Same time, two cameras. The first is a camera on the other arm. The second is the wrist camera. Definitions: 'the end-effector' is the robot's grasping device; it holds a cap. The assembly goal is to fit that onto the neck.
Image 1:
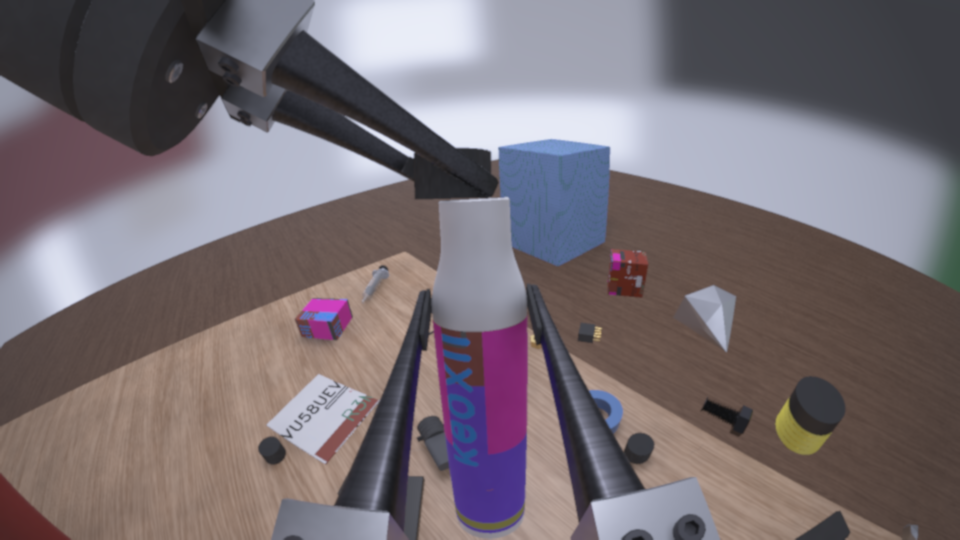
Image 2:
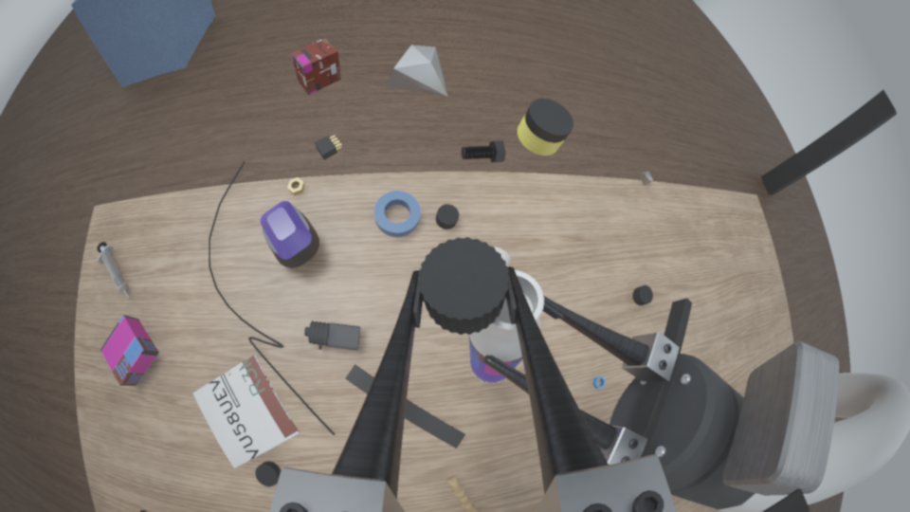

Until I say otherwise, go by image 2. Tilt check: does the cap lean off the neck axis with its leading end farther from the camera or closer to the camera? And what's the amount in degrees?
2° closer

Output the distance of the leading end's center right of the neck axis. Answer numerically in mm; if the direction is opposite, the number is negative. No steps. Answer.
-14.2

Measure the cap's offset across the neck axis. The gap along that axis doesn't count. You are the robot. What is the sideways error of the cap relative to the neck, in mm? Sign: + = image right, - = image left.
-14.2 mm

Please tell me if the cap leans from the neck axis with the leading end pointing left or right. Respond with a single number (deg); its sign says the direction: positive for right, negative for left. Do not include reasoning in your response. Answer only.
-1
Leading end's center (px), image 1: (453, 198)
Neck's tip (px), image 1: (473, 199)
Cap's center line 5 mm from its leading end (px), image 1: (452, 181)
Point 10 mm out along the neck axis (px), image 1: (472, 162)
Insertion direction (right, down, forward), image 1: [0.05, 0.98, 0.21]
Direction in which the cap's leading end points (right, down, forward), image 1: [0.02, 0.98, 0.21]
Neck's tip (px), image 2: (512, 298)
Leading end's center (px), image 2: (464, 296)
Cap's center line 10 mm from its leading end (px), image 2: (464, 282)
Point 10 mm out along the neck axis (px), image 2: (516, 286)
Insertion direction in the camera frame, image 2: [0.05, 0.46, 0.89]
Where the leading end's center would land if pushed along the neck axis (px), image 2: (464, 297)
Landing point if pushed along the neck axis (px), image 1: (453, 200)

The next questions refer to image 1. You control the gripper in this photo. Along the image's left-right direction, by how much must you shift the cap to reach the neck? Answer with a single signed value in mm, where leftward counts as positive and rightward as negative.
-5.9 mm

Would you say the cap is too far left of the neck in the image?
Yes
